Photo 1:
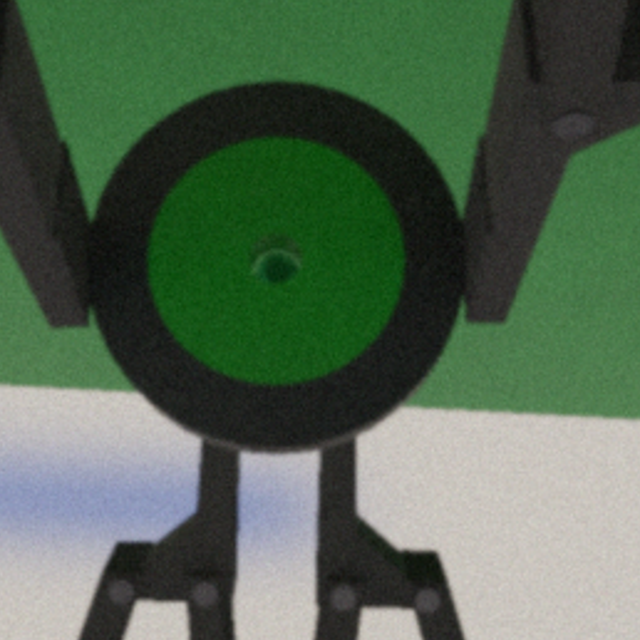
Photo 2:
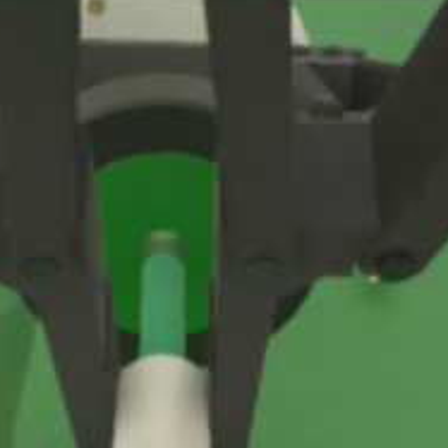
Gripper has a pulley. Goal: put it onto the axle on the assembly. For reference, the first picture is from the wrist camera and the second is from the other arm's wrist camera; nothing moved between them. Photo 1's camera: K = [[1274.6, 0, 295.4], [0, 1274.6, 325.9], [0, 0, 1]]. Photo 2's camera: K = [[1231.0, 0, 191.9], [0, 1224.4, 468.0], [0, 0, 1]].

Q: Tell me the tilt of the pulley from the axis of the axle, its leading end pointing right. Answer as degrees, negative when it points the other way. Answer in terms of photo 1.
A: 0
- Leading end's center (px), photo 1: (277, 274)
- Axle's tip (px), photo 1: (277, 271)
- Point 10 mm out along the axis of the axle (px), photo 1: (275, 253)
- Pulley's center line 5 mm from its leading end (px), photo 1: (276, 266)
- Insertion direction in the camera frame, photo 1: [0.01, 0.22, 0.97]
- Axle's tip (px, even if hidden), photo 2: (163, 265)
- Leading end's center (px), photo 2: (163, 250)
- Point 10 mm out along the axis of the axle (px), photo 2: (163, 233)
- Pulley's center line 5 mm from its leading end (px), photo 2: (163, 234)
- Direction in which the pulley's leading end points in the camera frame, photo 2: [0.01, 0.69, -0.73]
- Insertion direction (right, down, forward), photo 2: [0.01, 0.69, -0.73]
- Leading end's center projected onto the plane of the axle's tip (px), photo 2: (163, 258)
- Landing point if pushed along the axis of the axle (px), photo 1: (278, 279)
